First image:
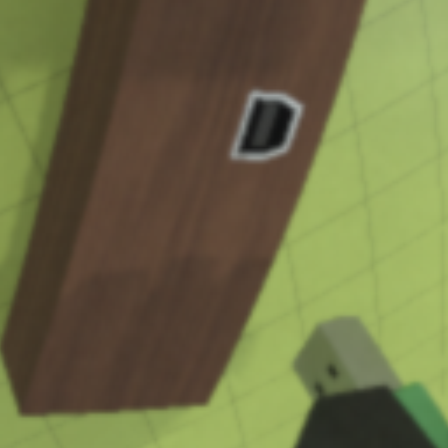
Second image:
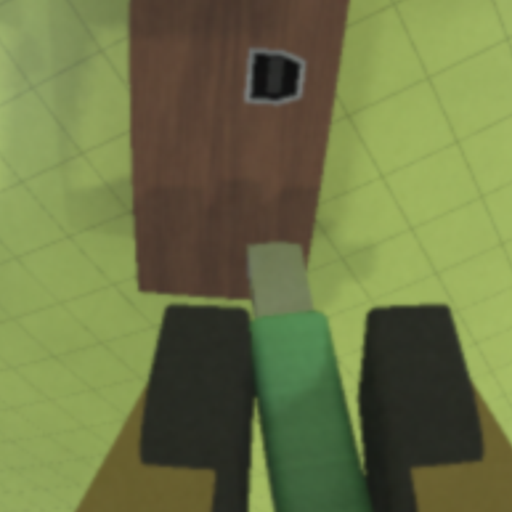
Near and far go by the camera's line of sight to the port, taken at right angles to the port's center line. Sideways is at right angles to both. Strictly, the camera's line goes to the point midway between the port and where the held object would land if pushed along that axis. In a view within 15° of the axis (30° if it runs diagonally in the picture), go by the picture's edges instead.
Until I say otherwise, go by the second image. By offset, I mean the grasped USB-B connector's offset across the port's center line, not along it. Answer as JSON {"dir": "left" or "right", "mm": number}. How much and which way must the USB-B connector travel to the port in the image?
{"dir": "right", "mm": 1.5}
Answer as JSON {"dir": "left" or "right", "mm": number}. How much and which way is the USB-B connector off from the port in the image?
{"dir": "left", "mm": 1.5}
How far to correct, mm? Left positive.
-1.5 mm
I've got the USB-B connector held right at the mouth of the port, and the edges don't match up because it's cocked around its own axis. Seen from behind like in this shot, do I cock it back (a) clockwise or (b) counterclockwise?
a
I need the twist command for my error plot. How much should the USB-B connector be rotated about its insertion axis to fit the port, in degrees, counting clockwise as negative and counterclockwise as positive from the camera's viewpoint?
-5°
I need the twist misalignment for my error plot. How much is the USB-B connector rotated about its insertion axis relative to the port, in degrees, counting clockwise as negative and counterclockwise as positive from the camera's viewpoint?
5°
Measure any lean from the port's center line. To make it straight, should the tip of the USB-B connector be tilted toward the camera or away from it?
The tip should be tilted 12° away from the camera.
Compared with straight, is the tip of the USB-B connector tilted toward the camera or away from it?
The tip is tilted 12° toward the camera.
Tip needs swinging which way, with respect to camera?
Away from the camera.
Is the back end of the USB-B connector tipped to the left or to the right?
right
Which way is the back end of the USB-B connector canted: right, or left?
It's canted right.
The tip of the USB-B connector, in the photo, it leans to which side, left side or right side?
left
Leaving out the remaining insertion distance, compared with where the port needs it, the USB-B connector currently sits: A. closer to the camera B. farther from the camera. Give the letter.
B
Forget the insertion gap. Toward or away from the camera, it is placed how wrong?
Too far away from the camera
